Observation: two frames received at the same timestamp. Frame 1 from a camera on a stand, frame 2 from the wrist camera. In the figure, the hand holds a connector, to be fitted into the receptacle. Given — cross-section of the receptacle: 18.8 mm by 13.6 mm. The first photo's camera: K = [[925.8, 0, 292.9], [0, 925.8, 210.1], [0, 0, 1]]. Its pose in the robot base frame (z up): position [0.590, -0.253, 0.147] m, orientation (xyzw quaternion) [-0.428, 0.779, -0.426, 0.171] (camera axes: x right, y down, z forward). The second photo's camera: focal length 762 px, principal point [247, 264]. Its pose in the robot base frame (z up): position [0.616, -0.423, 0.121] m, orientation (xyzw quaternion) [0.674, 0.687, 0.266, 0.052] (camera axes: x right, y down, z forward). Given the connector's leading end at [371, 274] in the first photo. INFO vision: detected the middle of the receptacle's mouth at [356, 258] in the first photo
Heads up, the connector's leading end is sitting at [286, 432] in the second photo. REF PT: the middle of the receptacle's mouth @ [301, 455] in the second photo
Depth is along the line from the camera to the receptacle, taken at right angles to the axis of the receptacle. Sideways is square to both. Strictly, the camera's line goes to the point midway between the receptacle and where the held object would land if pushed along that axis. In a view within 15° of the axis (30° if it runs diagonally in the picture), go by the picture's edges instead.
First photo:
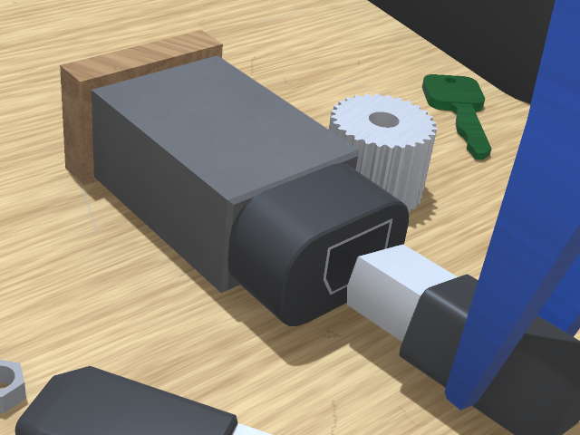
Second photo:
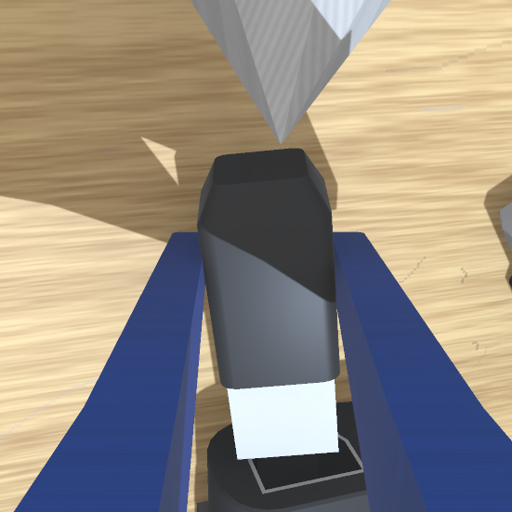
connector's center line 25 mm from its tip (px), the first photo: [459, 330]
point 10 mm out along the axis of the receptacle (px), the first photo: [387, 282]
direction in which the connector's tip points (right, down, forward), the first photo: [-0.72, -0.45, 0.52]
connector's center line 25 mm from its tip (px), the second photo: [275, 322]
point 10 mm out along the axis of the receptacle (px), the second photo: [303, 412]
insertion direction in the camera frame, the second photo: [0.00, 0.89, 0.45]
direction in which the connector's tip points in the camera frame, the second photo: [0.10, 0.87, 0.48]
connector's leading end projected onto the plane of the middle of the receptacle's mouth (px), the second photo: [285, 446]
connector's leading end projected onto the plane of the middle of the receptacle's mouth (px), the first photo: [361, 266]
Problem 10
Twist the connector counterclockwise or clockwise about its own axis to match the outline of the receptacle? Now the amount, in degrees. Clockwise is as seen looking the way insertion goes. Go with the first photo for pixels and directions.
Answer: 17° counterclockwise
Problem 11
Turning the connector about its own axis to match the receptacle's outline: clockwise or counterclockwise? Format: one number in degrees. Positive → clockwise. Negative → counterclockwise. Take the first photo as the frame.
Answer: -17
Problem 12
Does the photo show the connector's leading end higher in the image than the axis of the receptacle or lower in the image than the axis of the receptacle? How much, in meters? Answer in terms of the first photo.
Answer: 0.001 m lower
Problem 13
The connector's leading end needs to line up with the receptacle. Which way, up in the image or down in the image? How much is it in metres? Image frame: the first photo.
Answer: 0.001 m up
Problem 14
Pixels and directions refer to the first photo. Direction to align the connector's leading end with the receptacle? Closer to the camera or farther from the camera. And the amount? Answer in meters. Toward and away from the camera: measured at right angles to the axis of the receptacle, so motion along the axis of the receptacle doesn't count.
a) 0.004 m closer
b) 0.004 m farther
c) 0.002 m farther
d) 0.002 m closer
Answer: a
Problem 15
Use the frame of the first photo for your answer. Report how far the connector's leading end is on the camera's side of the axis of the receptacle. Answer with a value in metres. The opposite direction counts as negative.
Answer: -0.004
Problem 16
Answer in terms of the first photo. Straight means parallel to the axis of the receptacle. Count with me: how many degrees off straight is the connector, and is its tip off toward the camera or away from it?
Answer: 4 degrees, toward the camera.
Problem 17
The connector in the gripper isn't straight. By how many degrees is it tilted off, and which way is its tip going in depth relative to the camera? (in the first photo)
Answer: 4°, tip toward the camera
